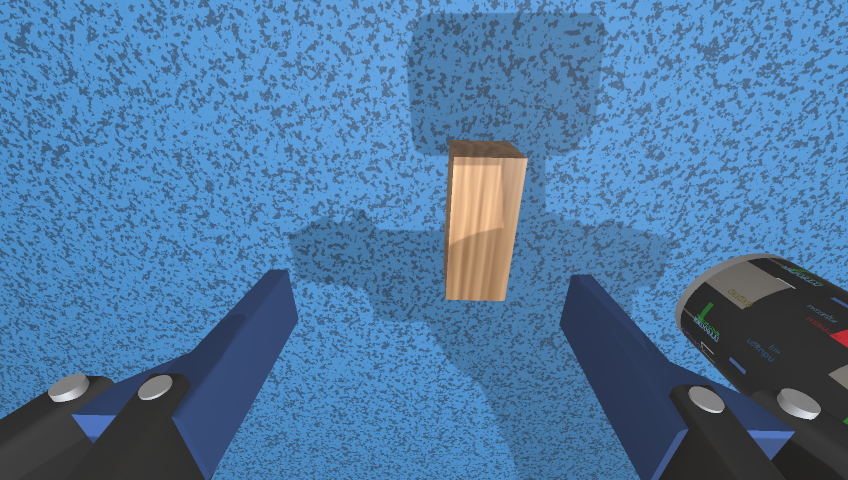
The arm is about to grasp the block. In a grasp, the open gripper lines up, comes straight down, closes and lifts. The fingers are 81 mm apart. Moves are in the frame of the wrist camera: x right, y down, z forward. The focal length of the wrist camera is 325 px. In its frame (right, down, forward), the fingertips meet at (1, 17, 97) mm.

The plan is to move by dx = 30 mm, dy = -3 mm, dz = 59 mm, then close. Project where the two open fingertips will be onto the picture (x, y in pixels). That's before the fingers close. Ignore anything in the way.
(405, 268) and (575, 271)

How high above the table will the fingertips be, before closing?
25 mm

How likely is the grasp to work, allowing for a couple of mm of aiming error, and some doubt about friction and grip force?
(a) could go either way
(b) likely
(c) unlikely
b

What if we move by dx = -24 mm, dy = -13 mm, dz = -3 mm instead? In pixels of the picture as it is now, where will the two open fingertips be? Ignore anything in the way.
(207, 253) and (487, 258)

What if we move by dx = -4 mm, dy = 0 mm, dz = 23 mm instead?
(309, 285) and (527, 288)
